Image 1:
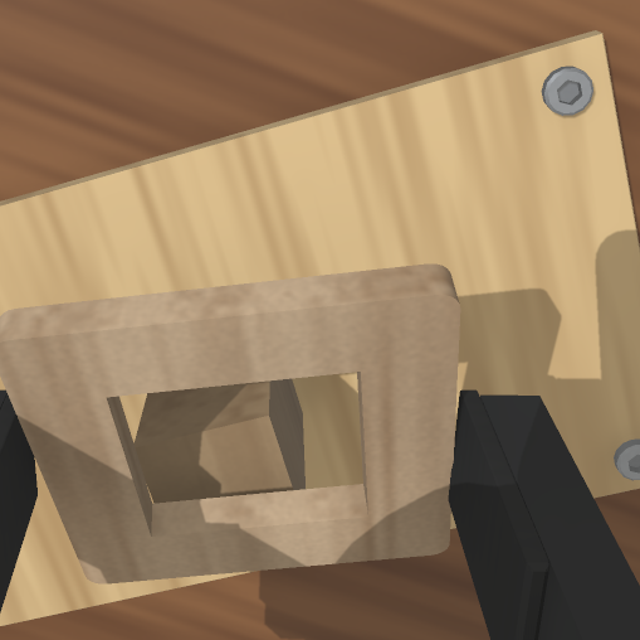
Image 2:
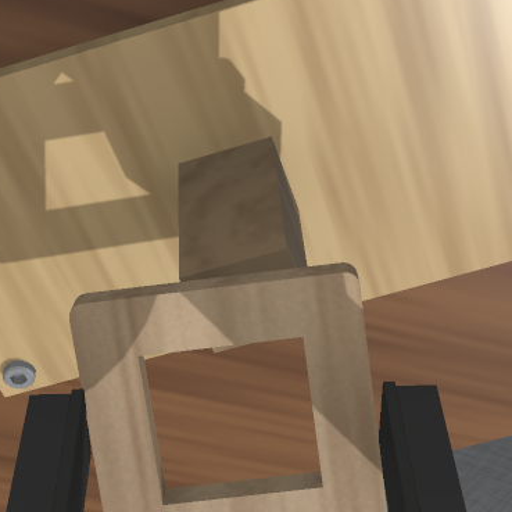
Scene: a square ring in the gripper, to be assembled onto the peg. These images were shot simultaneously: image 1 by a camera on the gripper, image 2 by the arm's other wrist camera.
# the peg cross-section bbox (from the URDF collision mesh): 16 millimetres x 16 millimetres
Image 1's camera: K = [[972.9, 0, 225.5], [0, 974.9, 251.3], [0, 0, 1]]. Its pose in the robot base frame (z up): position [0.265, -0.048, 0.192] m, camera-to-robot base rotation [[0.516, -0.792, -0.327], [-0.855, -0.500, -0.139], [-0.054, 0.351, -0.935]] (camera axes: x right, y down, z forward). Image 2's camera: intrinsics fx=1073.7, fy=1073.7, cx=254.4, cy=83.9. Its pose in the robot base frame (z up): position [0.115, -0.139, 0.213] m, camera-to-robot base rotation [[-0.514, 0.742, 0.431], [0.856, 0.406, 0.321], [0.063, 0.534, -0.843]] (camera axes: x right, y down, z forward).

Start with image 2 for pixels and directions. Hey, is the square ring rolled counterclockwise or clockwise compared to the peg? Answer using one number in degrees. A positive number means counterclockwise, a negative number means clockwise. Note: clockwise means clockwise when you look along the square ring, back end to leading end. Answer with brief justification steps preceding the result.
Across its leading end, its midline runs from (95, 424) to (371, 392)
Matched to the peg, that would run from (101, 445) to (367, 369)
So it's rolled about 10° clockwise
So: -10

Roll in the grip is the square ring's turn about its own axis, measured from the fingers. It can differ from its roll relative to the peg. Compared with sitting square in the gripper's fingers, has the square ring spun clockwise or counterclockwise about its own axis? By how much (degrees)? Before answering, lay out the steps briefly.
Across its leading end, its midline runs from (95, 424) to (371, 392)
Square in the fingers, that would run from (93, 408) to (372, 407)
So it's rolled about 7° counterclockwise
So: counterclockwise, 7 degrees

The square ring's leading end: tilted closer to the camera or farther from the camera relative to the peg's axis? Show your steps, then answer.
Leading end at (232, 408)
10 mm back along its center line: (230, 444)
If it were straight, that would be at (236, 465)
The difference has a component of 17.3 px closer to the camera
At about 4.8 px/mm, that's 17.3 / 4.8 = 3.6 mm
Its back end leans asin(3.6 / 10) = 21° that way, so its leading end points farther from the camera
So: farther

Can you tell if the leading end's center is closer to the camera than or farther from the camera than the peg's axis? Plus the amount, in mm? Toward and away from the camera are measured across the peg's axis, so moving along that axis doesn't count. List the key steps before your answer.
Image 2: leading end at (232, 408), peg at (249, 302)
Image 1: leading end at (245, 427), peg at (221, 491)
Let g be the gap along the axis, d the offset away from image 2's camera, and s the offset to the right in image 2
s ≈ -3.5 mm
In image 2 it looks 14.8 mm out along the axis: 0.69 g + 0.72 d + 0.01 s = 14.8
In image 1 it looks -6.5 mm out along the axis: 0.57 g - 0.82 d + 0.1 s = -6.5
Solving: g = 7.9 mm, d = 13.0 mm
So: farther, 13.0 mm

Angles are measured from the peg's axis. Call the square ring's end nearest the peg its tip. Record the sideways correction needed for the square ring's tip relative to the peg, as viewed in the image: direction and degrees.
Left, 3°

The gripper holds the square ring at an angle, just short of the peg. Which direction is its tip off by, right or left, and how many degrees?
Right, 3 degrees

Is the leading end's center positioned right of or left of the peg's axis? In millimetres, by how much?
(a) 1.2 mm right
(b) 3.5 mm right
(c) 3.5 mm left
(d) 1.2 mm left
c
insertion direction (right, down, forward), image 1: [0.05, -0.35, 0.93]
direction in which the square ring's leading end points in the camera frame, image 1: [-0.02, -0.66, 0.75]
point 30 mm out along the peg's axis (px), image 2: (263, 475)
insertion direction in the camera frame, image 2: [-0.06, -0.53, 0.84]
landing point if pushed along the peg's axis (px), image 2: (230, 366)
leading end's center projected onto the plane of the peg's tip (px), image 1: (247, 390)

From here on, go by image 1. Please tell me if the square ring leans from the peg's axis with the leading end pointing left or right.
left
